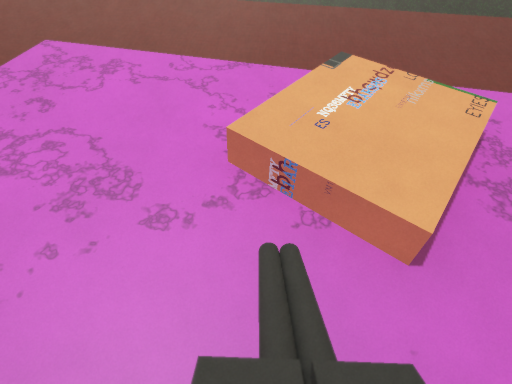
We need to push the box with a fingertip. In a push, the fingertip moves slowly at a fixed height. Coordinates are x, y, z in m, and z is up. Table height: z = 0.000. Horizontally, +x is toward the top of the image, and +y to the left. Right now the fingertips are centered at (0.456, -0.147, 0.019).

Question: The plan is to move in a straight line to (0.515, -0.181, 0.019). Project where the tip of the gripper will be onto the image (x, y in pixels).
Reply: (339, 155)

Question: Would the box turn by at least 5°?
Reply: No

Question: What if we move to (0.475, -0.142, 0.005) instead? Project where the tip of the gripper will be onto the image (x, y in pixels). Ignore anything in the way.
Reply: (263, 233)

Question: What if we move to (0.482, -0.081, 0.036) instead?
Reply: (112, 171)

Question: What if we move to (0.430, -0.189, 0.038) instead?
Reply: (437, 300)

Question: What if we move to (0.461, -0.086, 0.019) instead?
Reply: (124, 239)

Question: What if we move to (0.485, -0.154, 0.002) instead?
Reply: (288, 220)
